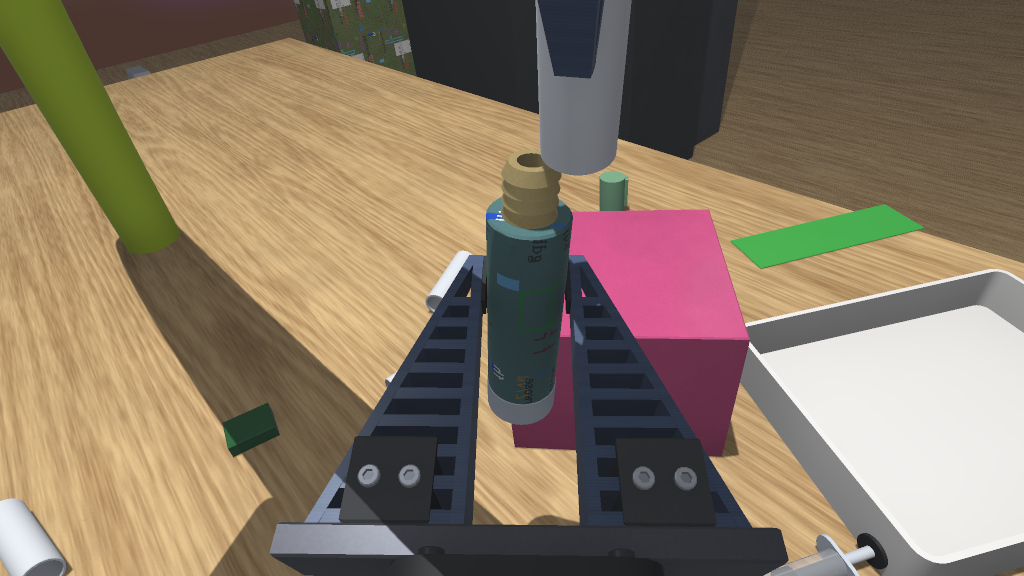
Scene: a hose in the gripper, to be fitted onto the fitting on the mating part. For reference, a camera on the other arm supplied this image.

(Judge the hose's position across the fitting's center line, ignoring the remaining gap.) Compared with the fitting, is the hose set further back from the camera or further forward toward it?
Further forward
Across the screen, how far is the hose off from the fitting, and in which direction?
10 mm to the right
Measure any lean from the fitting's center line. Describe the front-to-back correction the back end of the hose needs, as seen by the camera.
Leaning away from the camera
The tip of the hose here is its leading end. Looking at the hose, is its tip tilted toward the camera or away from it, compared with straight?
away
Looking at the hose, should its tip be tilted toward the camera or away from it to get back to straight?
toward
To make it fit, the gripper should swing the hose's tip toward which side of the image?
Left
